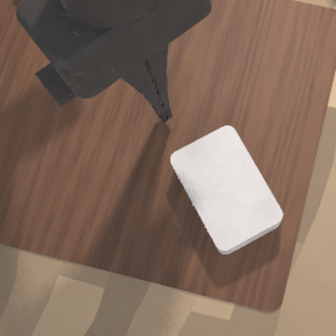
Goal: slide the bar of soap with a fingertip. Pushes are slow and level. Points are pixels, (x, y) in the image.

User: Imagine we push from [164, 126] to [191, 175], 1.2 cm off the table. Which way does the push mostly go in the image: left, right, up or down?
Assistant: down

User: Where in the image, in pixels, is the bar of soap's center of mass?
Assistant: [226, 190]

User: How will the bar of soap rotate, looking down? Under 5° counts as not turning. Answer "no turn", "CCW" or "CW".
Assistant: CCW
